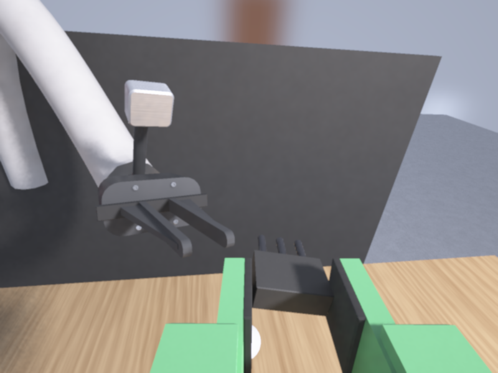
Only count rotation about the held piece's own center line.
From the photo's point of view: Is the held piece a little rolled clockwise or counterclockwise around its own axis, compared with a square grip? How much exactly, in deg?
10° clockwise
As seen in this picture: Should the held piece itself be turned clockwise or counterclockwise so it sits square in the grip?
counterclockwise
